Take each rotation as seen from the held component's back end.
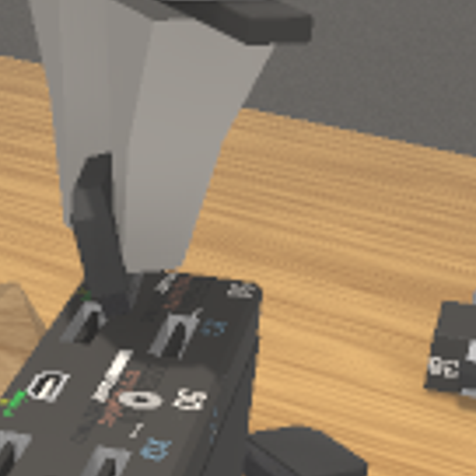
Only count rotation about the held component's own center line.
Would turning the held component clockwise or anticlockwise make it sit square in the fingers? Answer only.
Anticlockwise
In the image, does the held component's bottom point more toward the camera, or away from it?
Away
